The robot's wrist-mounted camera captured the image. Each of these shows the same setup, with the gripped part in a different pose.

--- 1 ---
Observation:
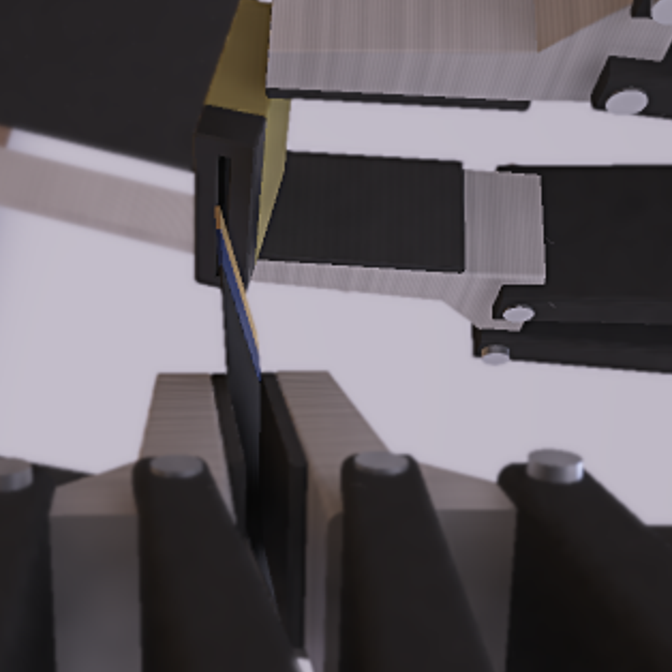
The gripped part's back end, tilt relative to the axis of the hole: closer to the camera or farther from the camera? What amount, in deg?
12° closer

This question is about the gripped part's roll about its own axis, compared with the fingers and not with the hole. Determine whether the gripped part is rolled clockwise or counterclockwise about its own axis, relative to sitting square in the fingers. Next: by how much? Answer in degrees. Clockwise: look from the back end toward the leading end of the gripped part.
14° counterclockwise

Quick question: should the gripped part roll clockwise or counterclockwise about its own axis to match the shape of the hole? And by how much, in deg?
14° clockwise
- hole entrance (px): (221, 223)
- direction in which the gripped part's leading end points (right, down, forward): [0.00, -0.82, 0.58]

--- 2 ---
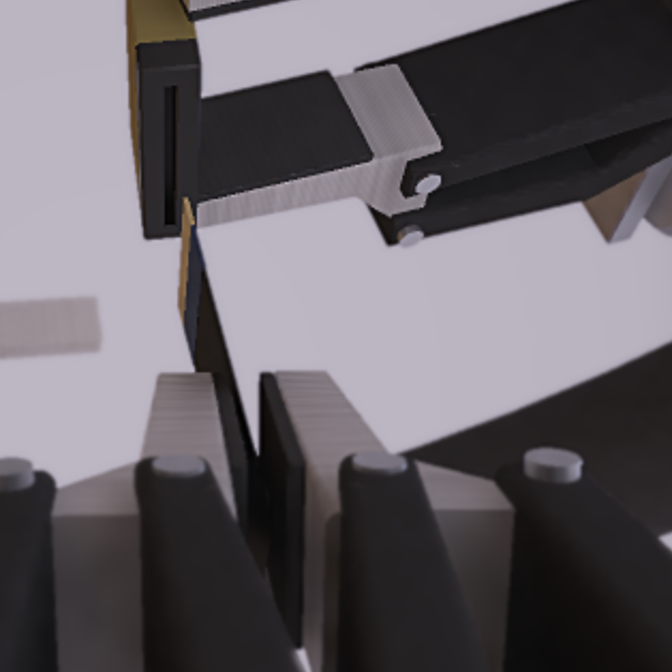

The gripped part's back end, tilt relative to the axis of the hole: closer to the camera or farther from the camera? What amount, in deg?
7° farther

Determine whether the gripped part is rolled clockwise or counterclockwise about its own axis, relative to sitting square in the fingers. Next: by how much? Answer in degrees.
1° clockwise

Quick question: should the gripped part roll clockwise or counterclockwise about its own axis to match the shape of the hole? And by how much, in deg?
0°
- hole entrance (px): (170, 162)
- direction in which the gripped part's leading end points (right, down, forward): [-0.21, -0.89, 0.40]

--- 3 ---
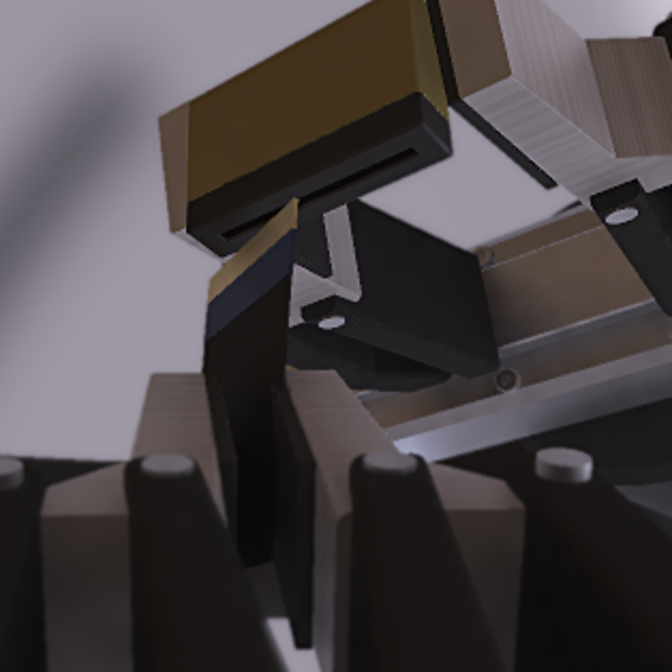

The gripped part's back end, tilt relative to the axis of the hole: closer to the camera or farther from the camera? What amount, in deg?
10° farther

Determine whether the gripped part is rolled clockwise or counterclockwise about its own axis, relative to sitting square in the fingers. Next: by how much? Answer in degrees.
19° clockwise

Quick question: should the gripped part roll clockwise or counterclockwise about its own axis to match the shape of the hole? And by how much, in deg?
30° clockwise
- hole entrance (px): (312, 197)
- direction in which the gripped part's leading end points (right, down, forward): [0.11, -0.95, 0.31]

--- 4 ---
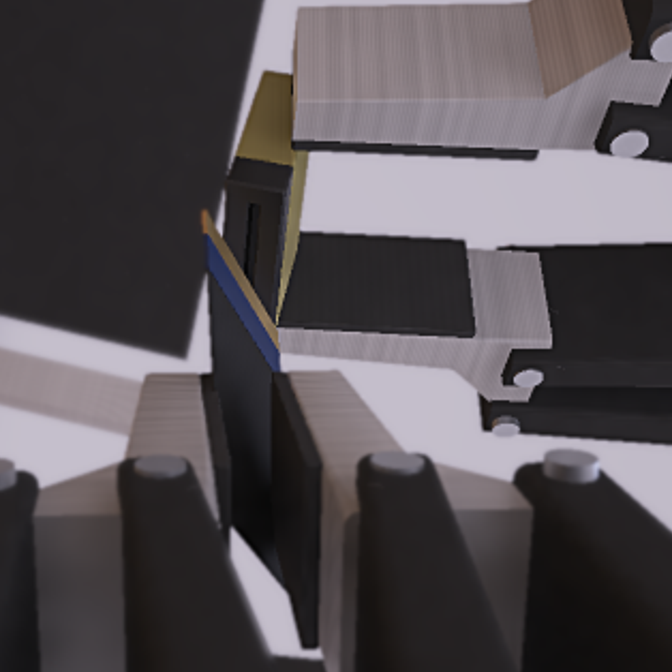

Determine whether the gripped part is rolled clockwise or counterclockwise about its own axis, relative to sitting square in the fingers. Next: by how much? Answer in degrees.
23° counterclockwise

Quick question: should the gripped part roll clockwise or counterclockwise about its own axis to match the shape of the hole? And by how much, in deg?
23° clockwise
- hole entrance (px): (247, 277)
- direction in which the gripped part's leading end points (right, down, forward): [0.00, -0.82, 0.58]

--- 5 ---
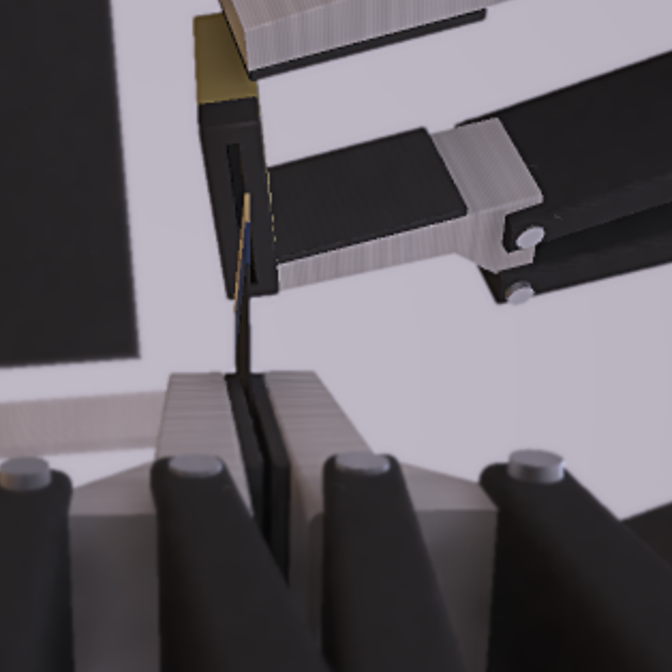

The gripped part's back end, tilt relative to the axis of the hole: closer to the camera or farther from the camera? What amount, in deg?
10° farther

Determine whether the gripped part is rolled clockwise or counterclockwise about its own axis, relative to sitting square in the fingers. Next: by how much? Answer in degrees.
0°

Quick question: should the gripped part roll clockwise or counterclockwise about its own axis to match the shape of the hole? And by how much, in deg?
8° counterclockwise
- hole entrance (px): (242, 220)
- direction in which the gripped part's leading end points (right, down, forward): [0.03, -0.90, 0.43]

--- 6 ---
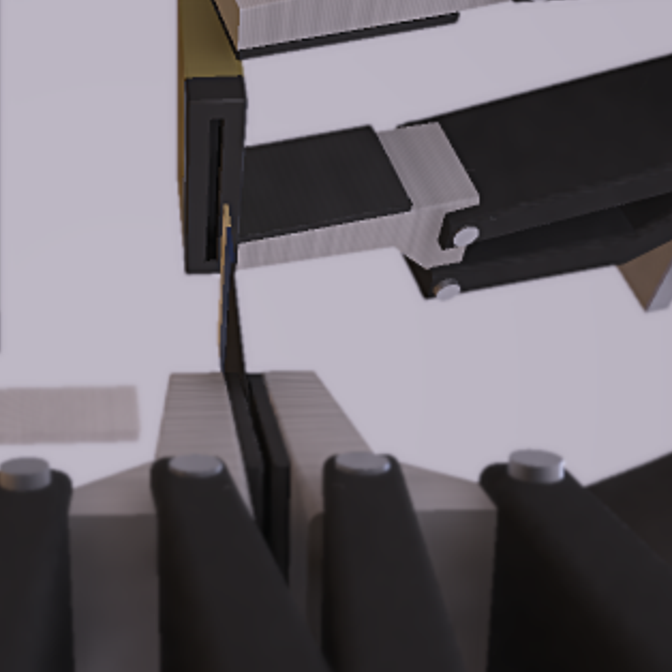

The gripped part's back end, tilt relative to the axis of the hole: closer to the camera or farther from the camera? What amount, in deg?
0°

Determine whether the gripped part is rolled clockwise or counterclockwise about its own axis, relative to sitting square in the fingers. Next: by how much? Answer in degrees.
0°

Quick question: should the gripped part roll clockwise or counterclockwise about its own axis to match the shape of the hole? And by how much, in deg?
0°
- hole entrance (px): (213, 196)
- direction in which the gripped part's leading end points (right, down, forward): [-0.03, -0.81, 0.58]

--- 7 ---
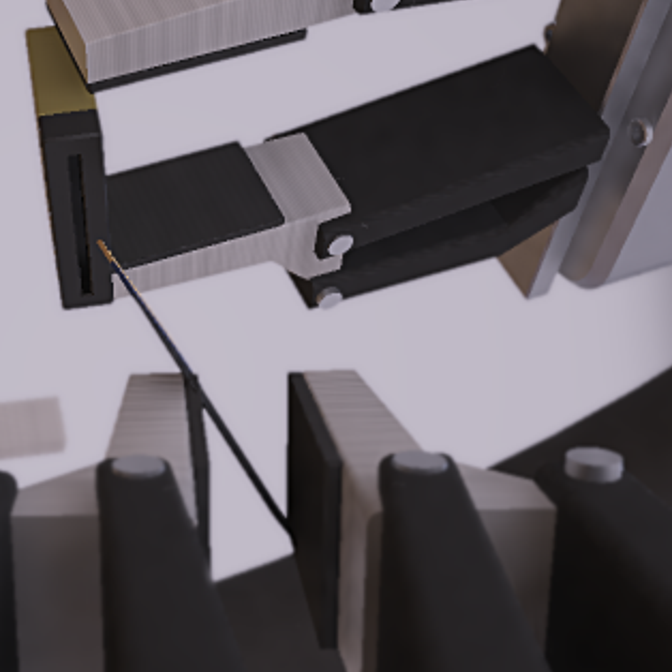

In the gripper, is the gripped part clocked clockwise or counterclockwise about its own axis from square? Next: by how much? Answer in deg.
21° counterclockwise

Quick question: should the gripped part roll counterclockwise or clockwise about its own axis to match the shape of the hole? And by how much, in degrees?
21° clockwise
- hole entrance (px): (81, 230)
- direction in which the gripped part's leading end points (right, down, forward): [-0.43, -0.73, 0.53]

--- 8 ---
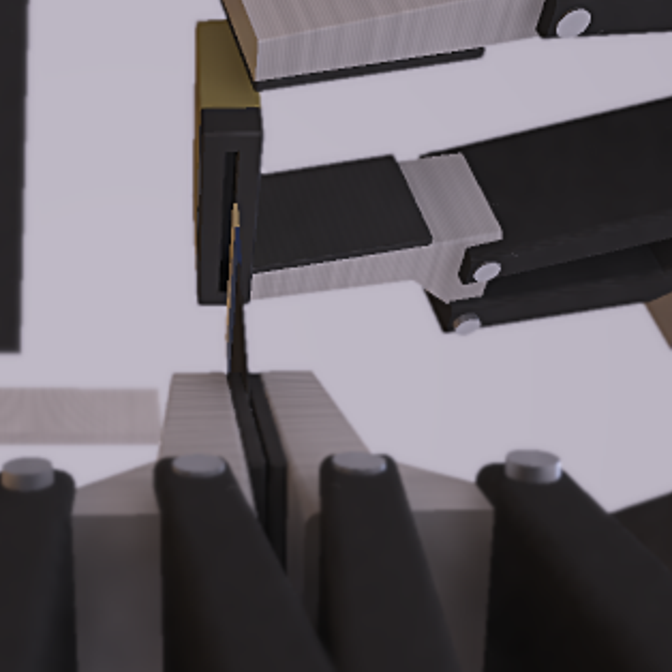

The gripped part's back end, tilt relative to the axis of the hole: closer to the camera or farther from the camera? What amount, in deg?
0°

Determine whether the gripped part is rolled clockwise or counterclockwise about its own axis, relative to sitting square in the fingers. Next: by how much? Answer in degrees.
0°

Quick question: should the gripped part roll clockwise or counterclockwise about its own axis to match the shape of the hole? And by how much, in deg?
0°
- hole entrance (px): (227, 228)
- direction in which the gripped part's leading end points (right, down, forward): [0.00, -0.82, 0.58]
